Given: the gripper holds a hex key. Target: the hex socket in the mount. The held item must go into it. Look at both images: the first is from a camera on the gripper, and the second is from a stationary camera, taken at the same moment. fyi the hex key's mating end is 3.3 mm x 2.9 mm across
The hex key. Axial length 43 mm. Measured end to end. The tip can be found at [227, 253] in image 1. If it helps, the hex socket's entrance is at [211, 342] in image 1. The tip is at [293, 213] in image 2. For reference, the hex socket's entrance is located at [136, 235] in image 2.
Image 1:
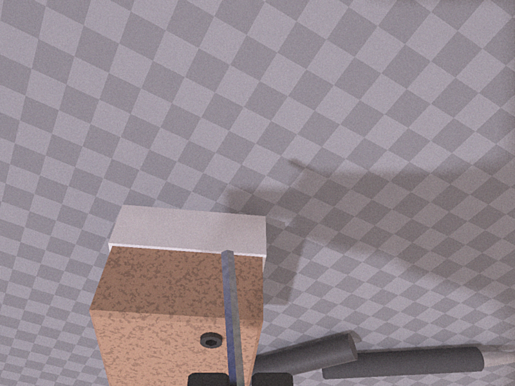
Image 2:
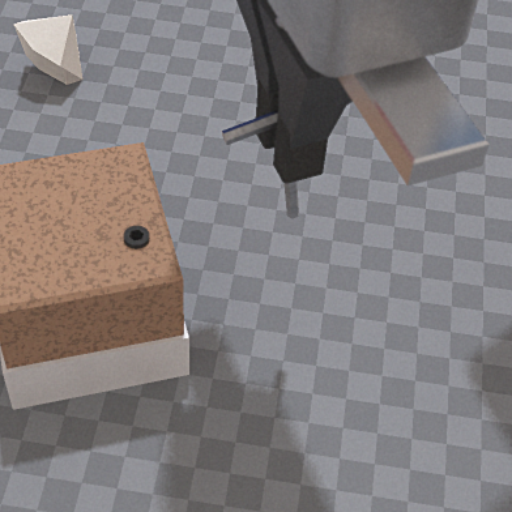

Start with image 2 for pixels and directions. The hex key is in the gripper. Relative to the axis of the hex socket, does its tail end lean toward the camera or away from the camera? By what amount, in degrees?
toward, 9.7 degrees

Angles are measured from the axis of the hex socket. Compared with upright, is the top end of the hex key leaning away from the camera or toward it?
toward

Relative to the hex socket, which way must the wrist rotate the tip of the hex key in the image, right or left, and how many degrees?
Left, 7.3 degrees

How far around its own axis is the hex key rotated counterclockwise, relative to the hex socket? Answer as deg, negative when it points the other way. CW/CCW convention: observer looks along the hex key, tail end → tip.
6.4

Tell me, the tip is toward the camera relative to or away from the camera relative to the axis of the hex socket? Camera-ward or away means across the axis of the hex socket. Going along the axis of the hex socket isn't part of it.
away
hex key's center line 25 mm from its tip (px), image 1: [235, 365]
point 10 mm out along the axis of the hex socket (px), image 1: [207, 376]
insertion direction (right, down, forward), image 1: [0.00, -0.65, 0.76]
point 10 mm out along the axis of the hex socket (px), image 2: [134, 208]
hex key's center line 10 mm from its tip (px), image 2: [291, 192]
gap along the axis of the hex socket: 0.4 mm
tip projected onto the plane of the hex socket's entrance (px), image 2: [292, 214]
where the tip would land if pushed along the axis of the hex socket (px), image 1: [227, 251]
